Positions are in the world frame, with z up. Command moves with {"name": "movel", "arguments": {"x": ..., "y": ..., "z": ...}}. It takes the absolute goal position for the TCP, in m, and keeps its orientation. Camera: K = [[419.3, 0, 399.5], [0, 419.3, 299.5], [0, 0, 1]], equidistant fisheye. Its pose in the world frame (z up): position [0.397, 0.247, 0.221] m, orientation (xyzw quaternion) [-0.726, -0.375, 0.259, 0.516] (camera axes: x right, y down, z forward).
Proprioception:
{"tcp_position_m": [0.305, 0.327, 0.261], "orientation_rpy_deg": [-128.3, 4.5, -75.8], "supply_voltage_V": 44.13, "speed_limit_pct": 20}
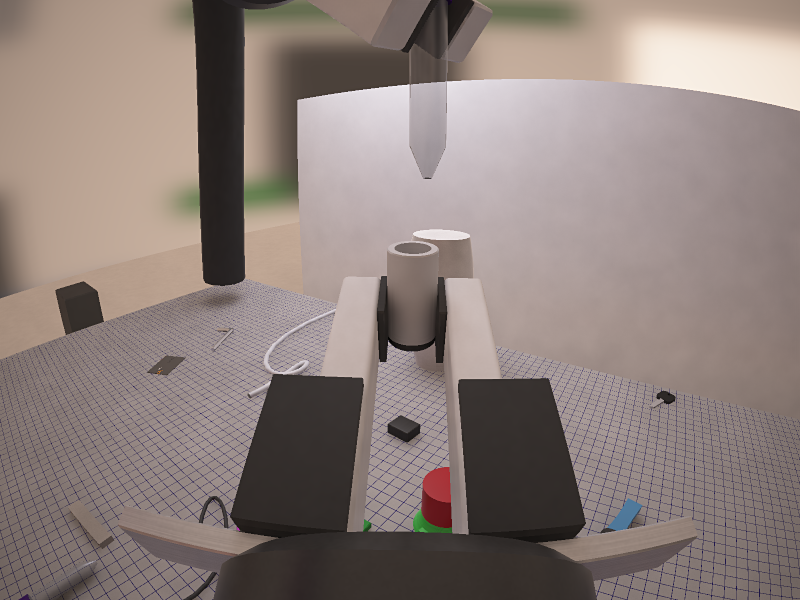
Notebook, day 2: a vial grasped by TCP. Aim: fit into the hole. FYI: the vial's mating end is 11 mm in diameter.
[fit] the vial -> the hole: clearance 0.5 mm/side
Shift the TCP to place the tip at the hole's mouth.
{"name": "movel", "arguments": {"x": 0.301, "y": 0.325, "z": 0.239}}
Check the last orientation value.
[-128.3, 4.5, -75.8]
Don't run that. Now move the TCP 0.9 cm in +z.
{"name": "movel", "arguments": {"x": 0.305, "y": 0.327, "z": 0.270}}
